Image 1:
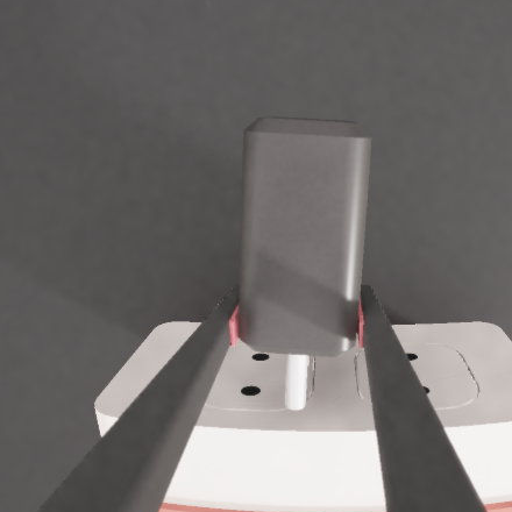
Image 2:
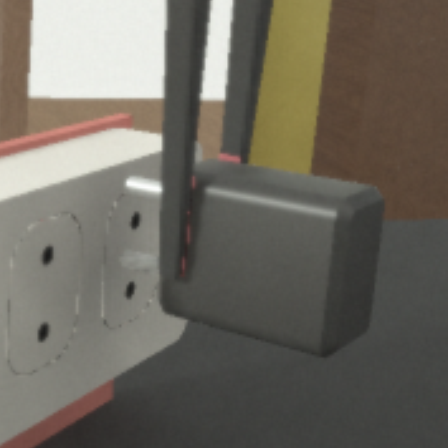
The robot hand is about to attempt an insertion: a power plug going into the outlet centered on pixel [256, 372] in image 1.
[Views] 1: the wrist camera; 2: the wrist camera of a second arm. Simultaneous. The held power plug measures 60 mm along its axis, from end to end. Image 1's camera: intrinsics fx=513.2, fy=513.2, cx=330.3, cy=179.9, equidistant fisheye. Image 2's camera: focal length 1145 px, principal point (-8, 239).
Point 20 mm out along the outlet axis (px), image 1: (252, 301)
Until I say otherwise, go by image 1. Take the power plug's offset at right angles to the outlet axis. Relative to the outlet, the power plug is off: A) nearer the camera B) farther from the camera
A
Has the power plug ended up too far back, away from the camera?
No
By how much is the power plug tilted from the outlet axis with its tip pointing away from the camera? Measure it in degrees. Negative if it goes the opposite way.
1
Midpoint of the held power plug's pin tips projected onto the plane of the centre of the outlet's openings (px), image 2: (113, 218)
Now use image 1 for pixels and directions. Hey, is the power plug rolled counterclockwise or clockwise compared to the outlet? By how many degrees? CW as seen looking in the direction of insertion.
0°
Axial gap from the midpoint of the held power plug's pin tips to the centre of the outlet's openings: 4 mm
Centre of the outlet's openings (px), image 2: (132, 255)
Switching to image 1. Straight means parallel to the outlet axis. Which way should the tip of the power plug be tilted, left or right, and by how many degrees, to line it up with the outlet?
Right, 3 degrees
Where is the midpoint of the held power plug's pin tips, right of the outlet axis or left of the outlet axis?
Right
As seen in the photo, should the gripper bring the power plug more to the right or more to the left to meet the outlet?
It should bring it more to the left.
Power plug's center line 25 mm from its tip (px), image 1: (302, 284)
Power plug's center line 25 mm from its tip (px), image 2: (216, 241)
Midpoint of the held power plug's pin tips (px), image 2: (126, 221)
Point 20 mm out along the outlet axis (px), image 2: (202, 272)
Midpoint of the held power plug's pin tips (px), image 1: (297, 384)
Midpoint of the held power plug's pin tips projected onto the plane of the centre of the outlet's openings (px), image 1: (298, 398)
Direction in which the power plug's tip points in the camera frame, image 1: [-0.06, 0.99, 0.13]
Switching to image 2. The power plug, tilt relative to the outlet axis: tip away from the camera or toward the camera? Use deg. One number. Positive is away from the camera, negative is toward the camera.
4
